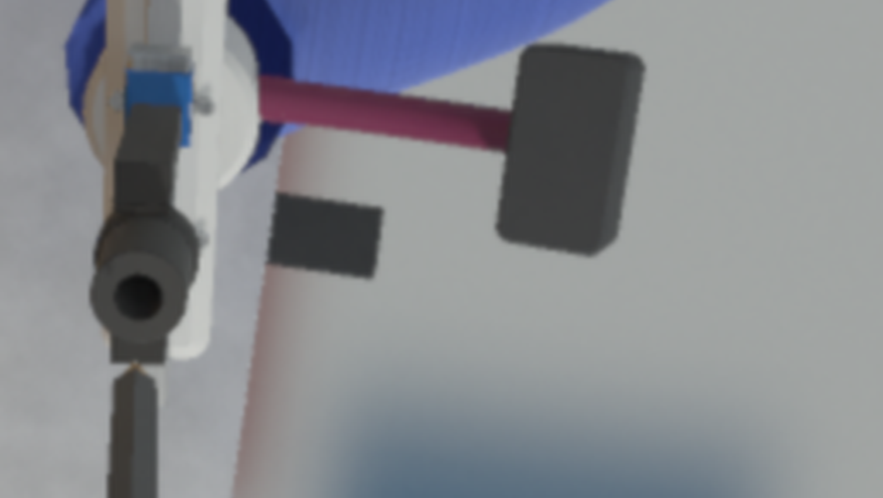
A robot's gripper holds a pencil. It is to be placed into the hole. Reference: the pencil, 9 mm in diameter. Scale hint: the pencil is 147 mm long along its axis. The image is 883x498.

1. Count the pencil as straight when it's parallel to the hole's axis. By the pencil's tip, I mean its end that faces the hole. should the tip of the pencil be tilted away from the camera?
yes

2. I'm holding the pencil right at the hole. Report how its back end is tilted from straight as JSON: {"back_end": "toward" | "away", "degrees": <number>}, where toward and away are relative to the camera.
{"back_end": "away", "degrees": 2.2}

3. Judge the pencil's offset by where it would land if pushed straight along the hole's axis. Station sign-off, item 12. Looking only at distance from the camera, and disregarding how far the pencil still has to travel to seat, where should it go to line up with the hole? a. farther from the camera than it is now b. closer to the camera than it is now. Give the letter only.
b

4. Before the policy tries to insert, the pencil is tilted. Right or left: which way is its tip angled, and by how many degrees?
Left, 3.6 degrees
